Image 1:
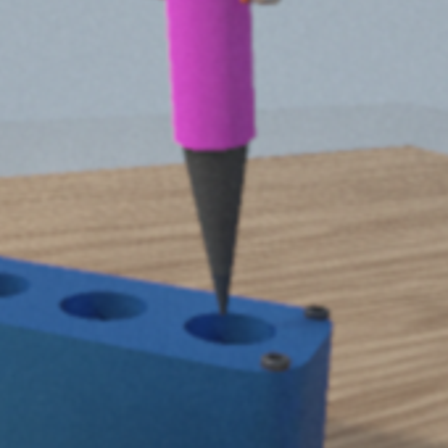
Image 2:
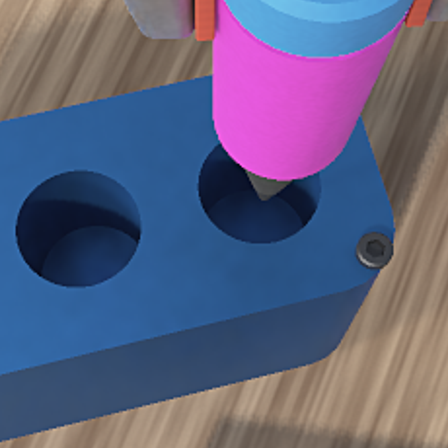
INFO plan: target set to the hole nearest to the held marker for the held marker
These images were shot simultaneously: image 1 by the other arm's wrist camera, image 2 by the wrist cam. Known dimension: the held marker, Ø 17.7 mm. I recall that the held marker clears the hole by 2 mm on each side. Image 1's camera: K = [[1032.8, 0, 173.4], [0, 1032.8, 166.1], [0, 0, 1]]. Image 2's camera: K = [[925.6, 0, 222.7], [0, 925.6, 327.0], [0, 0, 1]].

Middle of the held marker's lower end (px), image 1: (223, 313)
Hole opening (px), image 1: (230, 328)
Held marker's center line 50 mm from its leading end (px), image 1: (213, 101)
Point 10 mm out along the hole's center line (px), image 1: (232, 287)
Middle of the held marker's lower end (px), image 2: (264, 195)
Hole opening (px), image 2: (259, 186)
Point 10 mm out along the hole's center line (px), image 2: (262, 161)
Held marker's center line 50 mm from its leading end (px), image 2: (288, 87)
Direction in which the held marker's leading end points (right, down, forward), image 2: [-0.01, 0.11, 0.99]
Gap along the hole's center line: 4.8 mm
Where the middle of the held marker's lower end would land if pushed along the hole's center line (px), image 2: (262, 206)
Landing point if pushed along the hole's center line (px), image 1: (222, 333)
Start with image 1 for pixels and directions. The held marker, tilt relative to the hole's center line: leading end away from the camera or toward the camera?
Away
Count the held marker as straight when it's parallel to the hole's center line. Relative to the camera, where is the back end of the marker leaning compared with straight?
Toward the camera
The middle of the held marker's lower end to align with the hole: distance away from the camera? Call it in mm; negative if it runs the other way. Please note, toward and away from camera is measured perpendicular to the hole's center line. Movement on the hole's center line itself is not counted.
+3.6
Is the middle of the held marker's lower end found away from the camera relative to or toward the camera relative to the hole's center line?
Toward
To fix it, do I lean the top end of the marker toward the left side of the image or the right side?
Right side
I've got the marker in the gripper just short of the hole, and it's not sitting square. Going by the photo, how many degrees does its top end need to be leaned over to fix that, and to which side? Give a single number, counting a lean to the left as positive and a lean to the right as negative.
-5.2°
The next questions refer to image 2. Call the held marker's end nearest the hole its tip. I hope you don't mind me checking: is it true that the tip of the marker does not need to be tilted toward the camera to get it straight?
No
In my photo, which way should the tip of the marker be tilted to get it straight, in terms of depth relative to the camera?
Toward the camera
